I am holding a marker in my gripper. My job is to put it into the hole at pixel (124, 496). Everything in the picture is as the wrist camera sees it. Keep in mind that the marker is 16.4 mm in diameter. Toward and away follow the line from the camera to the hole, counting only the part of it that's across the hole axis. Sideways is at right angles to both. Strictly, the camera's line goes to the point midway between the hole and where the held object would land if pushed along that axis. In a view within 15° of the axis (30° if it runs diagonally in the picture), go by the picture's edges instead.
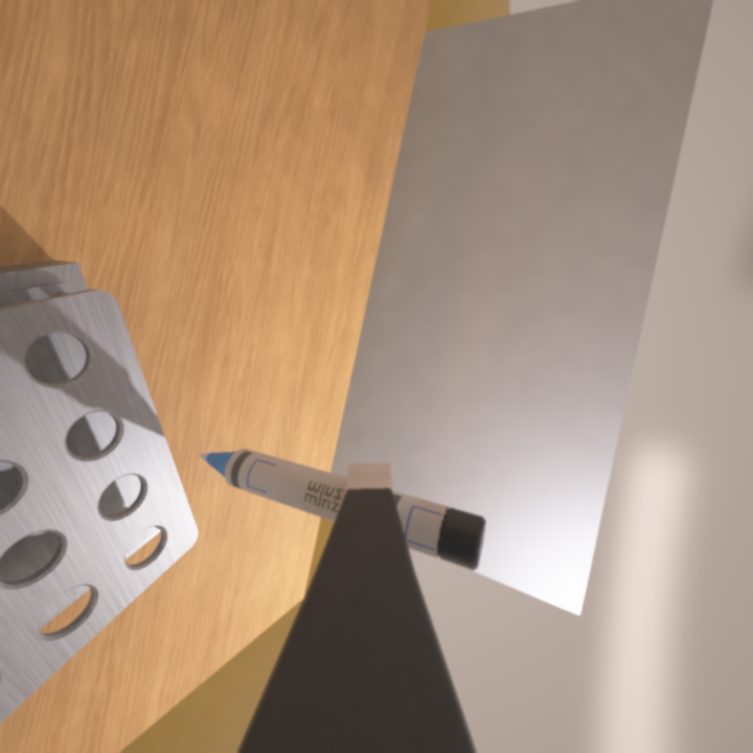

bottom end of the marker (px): (200, 455)
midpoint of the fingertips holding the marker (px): (371, 500)
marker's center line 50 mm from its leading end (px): (289, 483)
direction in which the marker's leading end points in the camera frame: [-0.91, -0.14, 0.40]
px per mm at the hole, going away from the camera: 2.1
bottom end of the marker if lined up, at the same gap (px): (137, 504)
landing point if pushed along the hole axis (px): (188, 449)
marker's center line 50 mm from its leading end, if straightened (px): (288, 490)

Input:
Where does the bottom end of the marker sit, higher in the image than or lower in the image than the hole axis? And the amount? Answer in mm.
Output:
higher, 26.8 mm

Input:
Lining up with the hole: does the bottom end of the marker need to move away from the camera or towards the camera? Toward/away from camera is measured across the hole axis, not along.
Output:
towards

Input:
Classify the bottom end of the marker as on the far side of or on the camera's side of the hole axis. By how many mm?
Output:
far side, 13.9 mm
